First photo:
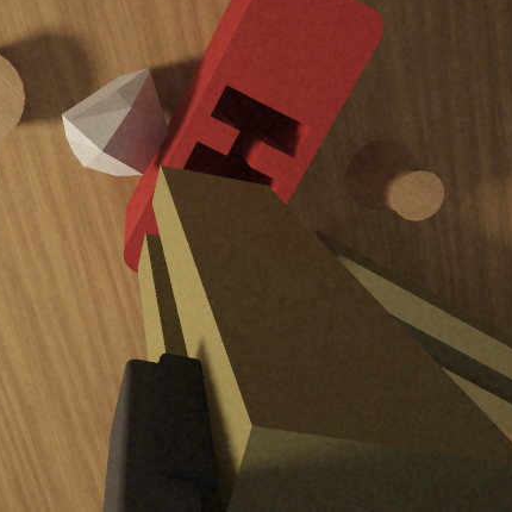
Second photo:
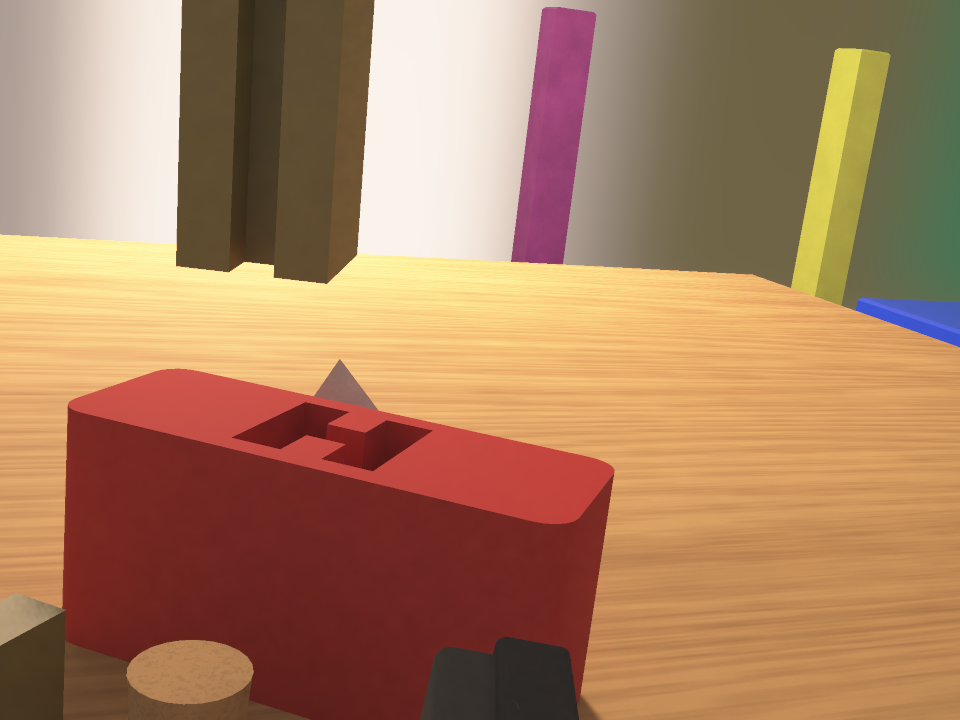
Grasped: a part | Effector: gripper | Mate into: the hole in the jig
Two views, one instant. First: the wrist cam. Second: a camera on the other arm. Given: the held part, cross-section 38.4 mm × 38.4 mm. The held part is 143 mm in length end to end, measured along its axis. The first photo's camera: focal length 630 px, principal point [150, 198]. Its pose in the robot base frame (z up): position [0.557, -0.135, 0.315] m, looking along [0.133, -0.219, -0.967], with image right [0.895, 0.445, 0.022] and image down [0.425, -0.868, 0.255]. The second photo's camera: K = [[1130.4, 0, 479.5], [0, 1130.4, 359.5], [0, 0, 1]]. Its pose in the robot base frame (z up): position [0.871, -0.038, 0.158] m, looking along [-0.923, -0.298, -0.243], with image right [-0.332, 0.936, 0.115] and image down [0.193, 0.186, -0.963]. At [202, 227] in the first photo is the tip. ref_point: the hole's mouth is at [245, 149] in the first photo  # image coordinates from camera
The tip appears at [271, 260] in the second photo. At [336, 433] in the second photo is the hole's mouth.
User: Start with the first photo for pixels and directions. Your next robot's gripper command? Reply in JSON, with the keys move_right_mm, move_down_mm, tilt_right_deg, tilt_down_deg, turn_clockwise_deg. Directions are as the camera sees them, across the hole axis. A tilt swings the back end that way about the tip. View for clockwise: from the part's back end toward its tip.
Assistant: {"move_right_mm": 21.3, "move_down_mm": -20.4, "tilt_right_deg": -2, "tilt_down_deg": -1, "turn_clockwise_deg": 15}
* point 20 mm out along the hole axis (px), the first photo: [254, 159]
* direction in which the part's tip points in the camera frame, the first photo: [-0.06, -0.27, 0.96]
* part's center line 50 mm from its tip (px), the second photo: [280, 66]
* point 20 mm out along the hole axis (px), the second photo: [342, 359]
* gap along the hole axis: 39.8 mm
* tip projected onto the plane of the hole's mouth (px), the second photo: [261, 403]
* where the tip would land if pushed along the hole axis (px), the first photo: [192, 198]
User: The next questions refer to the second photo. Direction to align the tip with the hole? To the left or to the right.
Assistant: right
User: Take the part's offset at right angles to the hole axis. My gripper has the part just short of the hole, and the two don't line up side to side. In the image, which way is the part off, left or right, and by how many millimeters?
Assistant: Left, 20.2 mm
